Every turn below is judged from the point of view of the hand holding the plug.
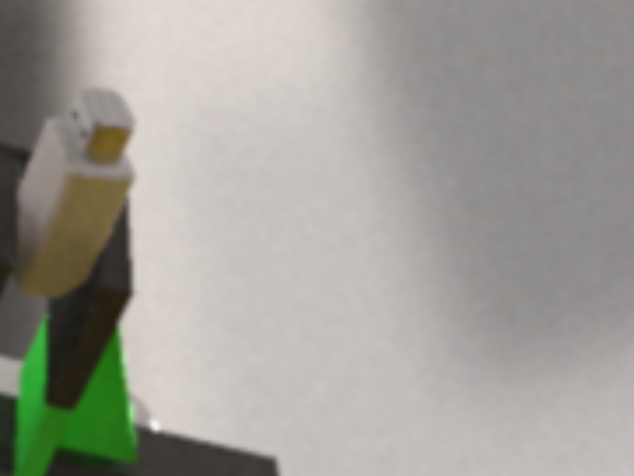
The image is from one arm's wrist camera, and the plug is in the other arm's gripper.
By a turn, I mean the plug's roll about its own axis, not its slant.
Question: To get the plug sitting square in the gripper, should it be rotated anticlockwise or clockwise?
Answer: anticlockwise
